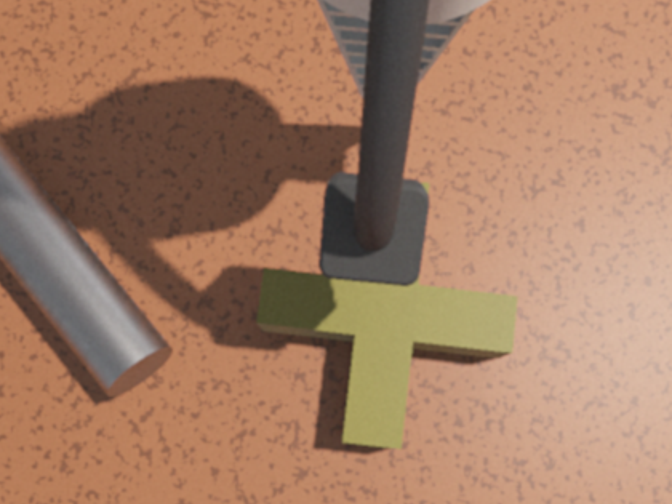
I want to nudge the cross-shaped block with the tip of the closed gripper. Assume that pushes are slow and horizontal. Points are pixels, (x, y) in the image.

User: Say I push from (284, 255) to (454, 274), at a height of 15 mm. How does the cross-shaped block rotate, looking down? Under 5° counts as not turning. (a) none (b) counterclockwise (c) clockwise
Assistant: c
